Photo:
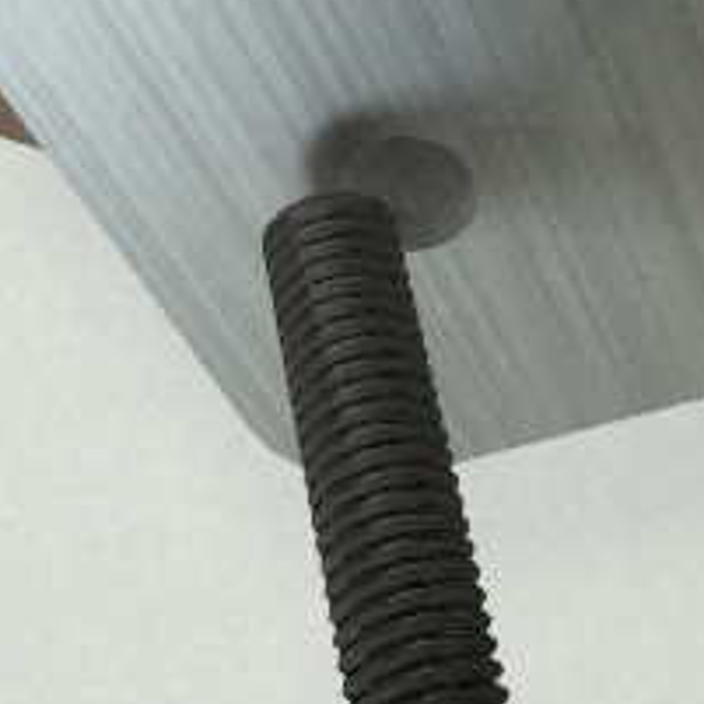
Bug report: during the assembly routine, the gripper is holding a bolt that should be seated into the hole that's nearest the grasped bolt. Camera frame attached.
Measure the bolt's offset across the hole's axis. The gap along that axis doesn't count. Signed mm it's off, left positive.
6.3 mm
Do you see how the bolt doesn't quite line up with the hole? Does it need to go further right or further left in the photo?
It needs to go further right.
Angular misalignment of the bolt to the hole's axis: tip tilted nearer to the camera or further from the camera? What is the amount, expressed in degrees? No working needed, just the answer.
14.7° nearer
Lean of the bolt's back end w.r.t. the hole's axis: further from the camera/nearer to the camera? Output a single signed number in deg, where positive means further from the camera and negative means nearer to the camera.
14.7
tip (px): (328, 230)
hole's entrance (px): (406, 195)
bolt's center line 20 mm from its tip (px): (371, 435)
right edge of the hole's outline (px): (477, 204)
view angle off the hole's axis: 37.7°
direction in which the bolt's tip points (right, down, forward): [-0.22, -0.85, 0.49]
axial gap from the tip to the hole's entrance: 5.2 mm
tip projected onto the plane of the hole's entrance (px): (334, 192)
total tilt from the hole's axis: 21.5°
